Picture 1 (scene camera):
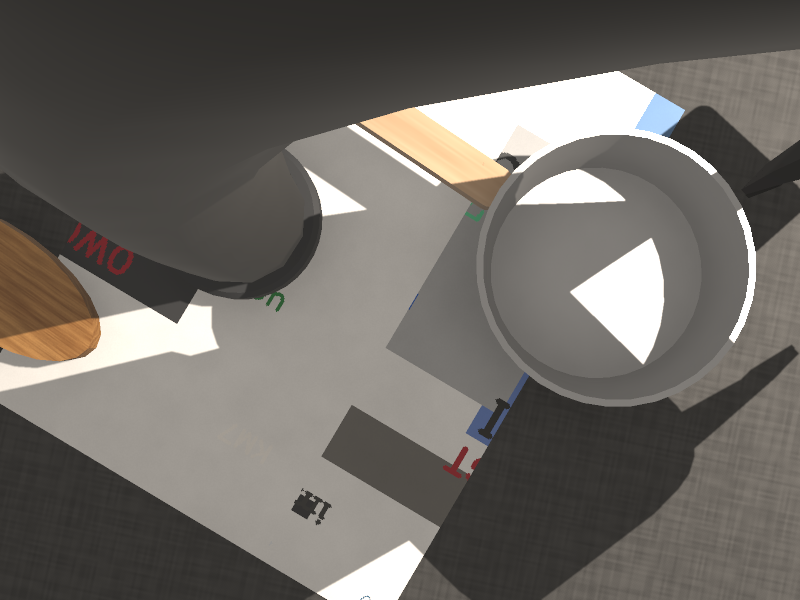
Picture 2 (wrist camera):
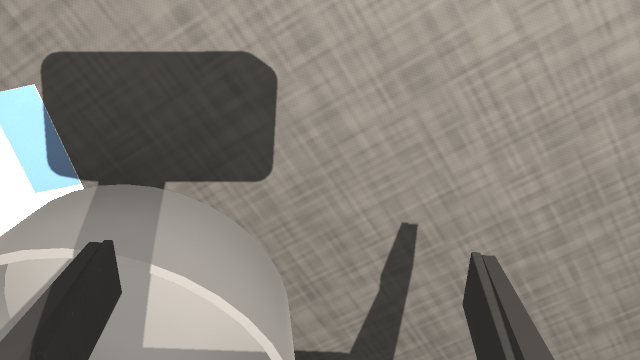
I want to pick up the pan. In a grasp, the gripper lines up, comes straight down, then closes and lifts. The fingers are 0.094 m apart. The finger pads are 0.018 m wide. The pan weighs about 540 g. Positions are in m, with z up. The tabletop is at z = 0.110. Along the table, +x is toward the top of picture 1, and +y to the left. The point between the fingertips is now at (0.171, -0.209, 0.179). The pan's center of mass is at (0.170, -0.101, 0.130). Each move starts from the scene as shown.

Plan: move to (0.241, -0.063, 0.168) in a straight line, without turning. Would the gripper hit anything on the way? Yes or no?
No

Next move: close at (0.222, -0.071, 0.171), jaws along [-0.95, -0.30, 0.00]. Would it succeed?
No.
